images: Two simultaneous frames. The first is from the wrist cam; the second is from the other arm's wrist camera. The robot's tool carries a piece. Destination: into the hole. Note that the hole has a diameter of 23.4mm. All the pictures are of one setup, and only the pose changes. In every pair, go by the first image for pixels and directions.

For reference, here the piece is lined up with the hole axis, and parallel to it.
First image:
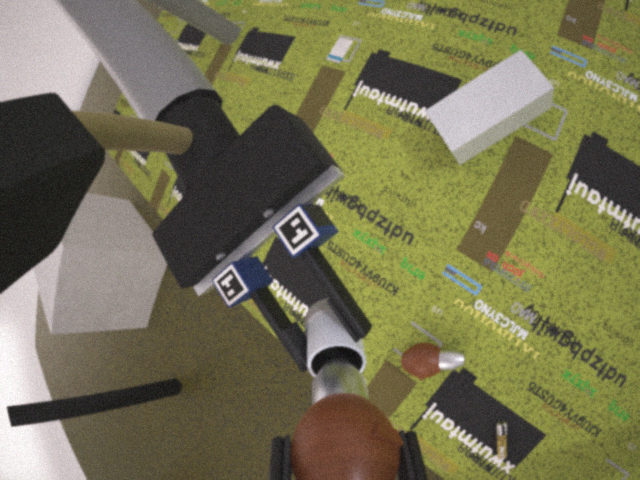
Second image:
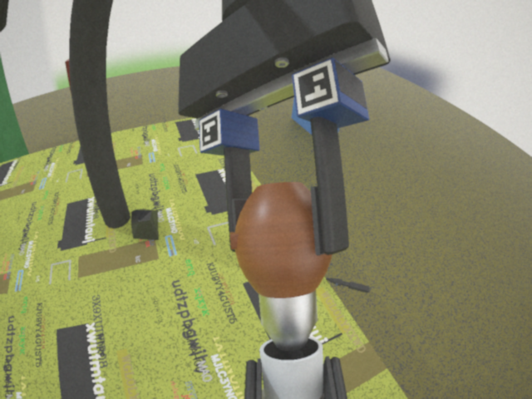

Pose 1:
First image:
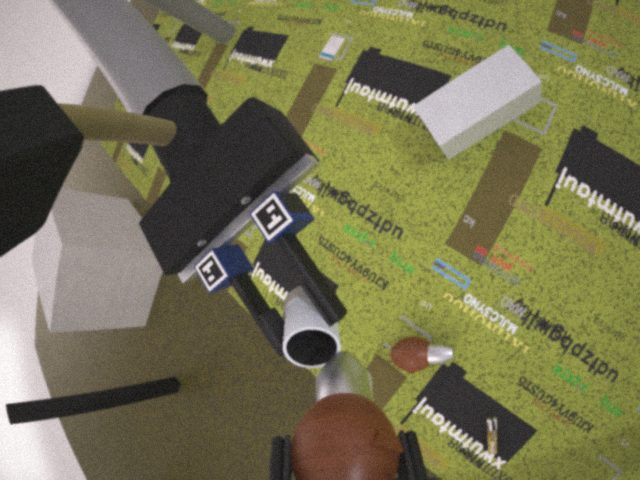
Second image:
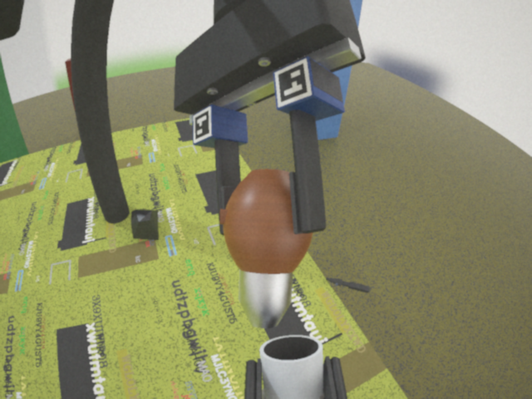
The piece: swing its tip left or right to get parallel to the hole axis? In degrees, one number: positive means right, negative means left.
-3.6
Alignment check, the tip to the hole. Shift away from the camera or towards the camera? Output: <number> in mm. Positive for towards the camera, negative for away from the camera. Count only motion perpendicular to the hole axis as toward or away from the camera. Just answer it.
-0.2
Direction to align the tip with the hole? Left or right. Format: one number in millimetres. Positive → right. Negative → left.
-13.7
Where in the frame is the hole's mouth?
(311, 348)

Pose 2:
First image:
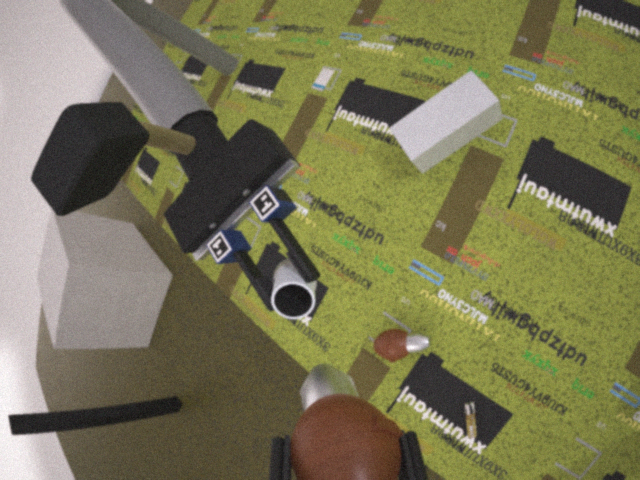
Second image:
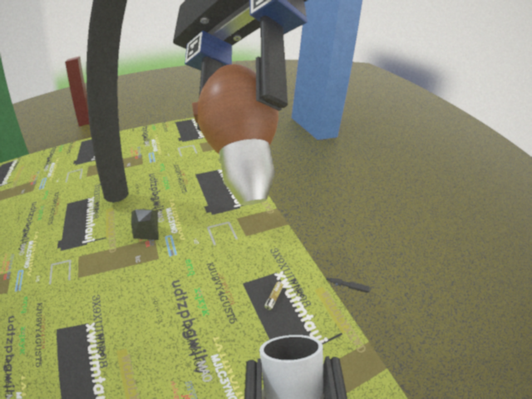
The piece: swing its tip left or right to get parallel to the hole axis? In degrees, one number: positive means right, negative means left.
+8.5
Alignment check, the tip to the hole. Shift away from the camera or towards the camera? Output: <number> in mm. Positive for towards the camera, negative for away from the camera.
+0.4
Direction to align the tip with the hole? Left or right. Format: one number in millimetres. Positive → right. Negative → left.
-15.9
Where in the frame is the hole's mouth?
(293, 301)

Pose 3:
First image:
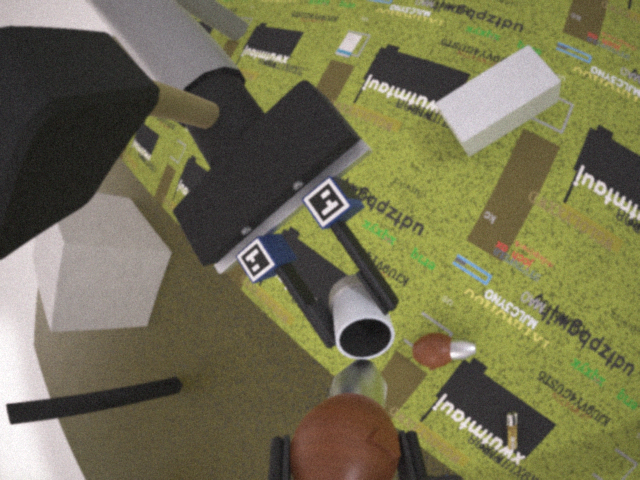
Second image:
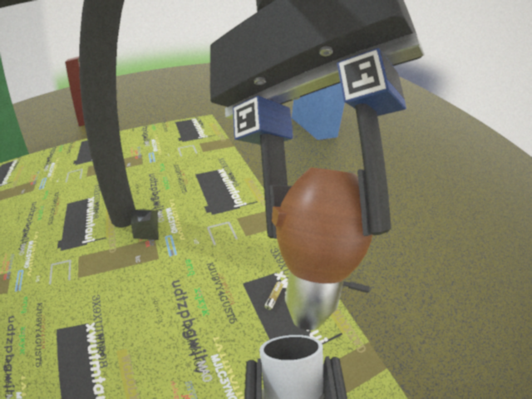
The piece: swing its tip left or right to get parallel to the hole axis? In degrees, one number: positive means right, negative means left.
-15.0
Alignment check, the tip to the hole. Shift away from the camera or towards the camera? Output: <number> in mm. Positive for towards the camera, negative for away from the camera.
+10.7
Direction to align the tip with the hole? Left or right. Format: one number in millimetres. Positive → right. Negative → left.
+3.3
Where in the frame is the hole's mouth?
(365, 338)

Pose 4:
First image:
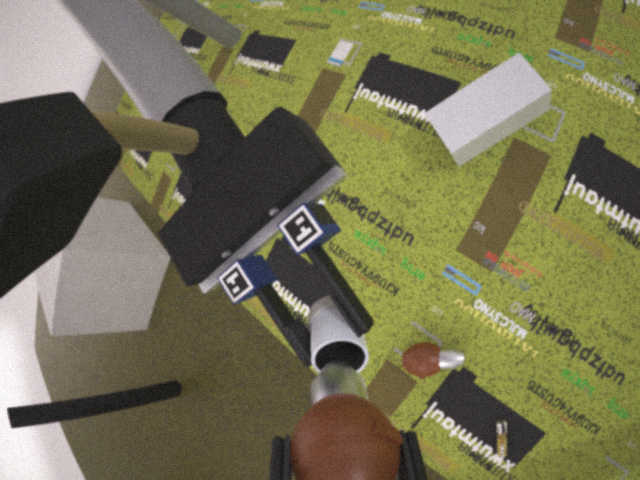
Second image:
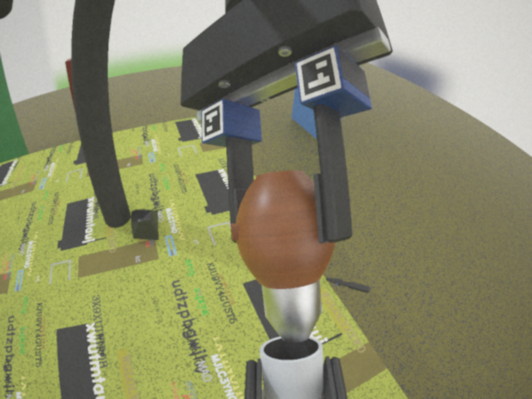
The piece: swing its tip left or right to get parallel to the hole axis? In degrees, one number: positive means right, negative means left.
+0.5
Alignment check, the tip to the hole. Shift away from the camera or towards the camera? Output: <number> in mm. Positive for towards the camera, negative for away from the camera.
+0.8
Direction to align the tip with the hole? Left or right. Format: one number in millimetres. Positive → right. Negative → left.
+2.2
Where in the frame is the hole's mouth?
(340, 359)
